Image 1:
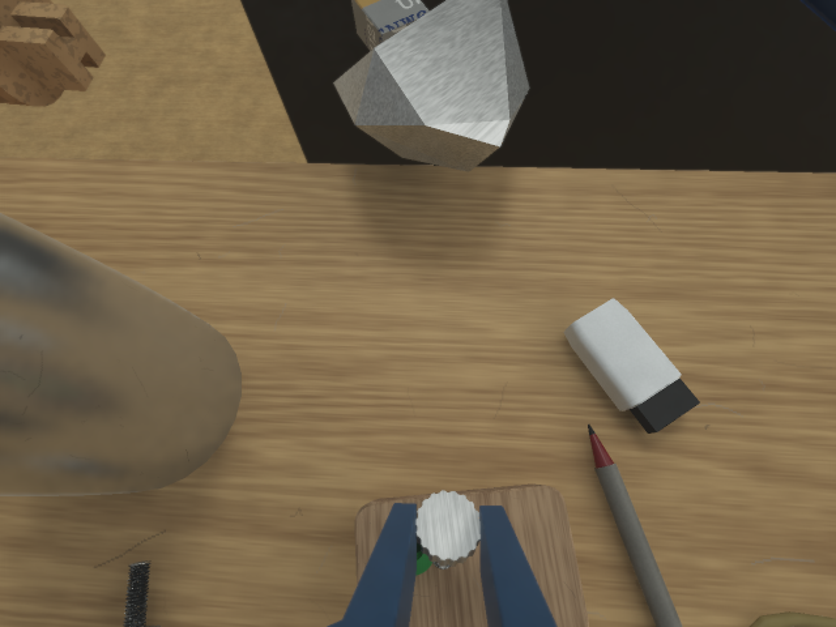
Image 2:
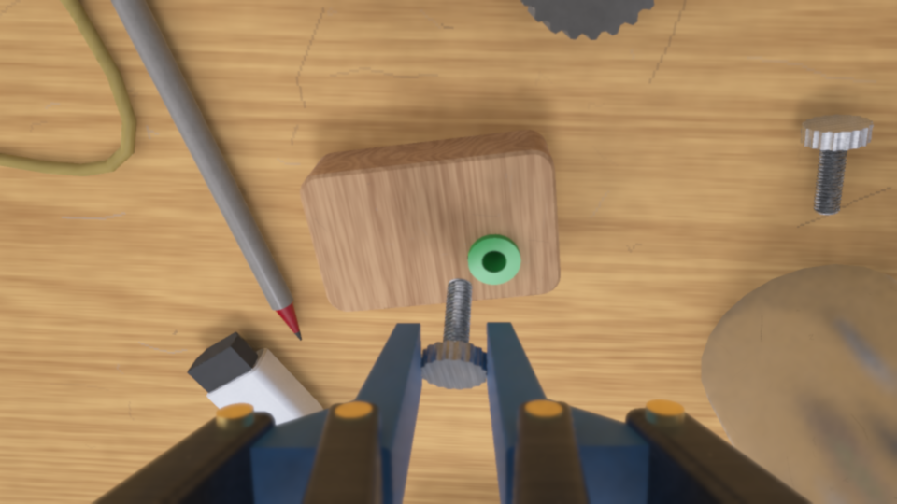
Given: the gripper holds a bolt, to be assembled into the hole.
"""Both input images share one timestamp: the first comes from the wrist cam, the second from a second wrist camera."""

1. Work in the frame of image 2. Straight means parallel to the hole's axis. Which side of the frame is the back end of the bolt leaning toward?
Left
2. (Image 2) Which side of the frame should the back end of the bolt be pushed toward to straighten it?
Right
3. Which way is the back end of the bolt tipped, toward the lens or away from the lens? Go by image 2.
Away from the lens
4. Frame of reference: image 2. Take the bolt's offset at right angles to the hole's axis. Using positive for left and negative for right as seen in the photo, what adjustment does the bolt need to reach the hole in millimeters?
-8.3 mm
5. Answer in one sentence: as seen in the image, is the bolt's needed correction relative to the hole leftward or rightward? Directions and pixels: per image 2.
Its needed correction is rightward.
